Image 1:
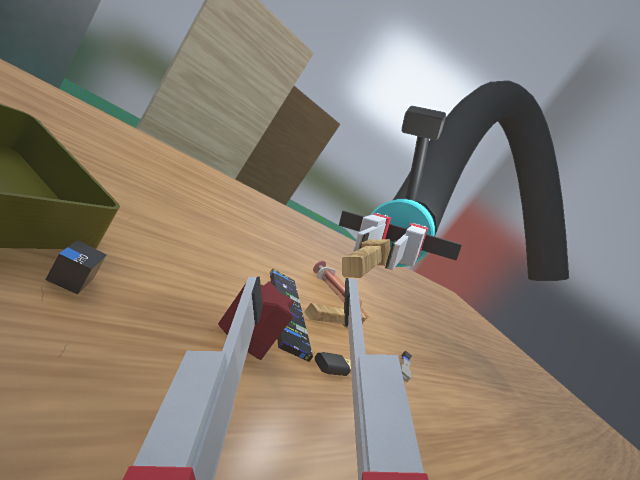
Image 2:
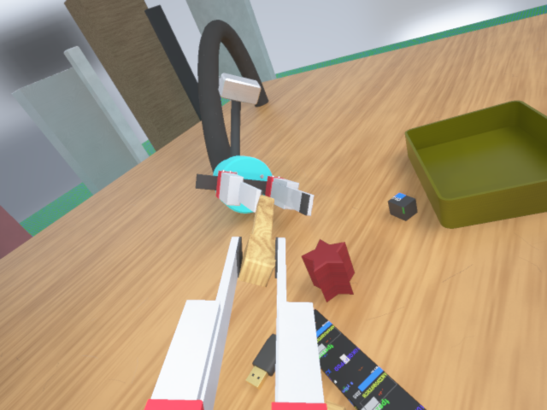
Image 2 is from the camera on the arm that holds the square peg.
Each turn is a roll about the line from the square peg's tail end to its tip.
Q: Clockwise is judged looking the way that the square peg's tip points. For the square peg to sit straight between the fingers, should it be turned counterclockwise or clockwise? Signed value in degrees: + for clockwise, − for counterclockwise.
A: -17

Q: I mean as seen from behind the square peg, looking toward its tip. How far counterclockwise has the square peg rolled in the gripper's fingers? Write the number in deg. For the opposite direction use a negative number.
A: -17

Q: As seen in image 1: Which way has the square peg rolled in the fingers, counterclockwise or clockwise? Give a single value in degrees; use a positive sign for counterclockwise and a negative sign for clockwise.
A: 17

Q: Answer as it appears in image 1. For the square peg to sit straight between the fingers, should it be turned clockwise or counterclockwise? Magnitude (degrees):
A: 17 deg clockwise
